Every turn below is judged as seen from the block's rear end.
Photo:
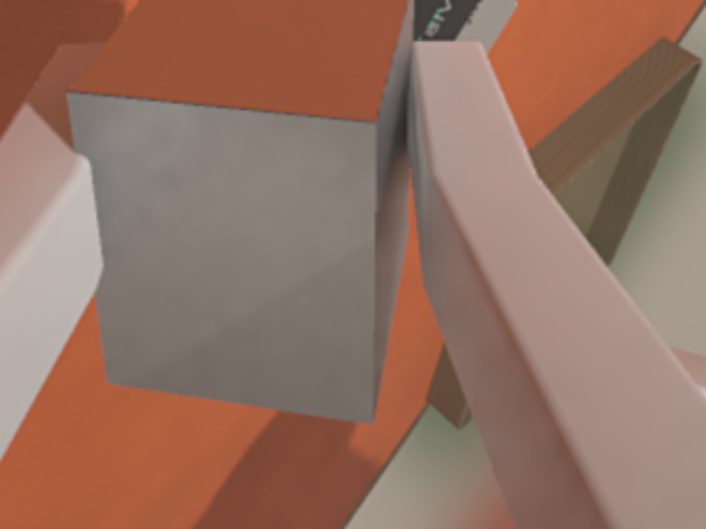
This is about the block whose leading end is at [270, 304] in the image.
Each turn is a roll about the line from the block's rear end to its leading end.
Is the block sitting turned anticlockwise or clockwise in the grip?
clockwise

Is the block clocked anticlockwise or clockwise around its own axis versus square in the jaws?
clockwise
